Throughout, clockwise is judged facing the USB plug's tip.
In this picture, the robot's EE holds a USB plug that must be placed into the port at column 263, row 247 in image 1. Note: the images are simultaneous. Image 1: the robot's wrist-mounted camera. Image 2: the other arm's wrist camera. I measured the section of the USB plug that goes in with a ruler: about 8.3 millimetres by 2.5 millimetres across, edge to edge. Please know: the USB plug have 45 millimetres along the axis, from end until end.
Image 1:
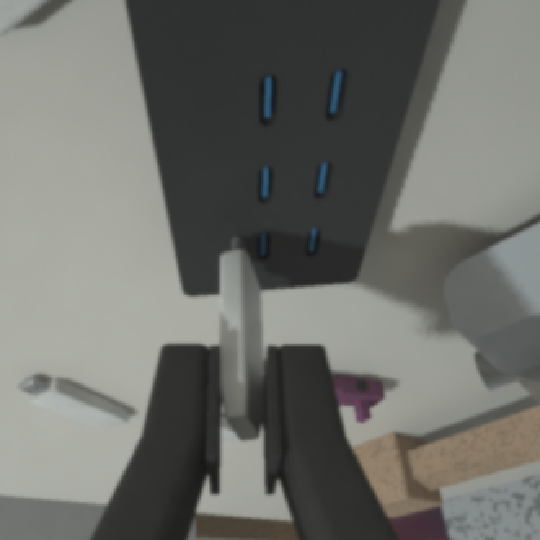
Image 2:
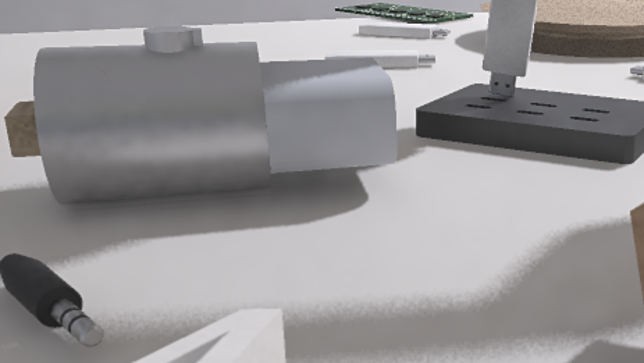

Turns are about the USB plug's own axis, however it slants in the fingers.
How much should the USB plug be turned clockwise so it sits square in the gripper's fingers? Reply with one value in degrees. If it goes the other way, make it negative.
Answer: -17
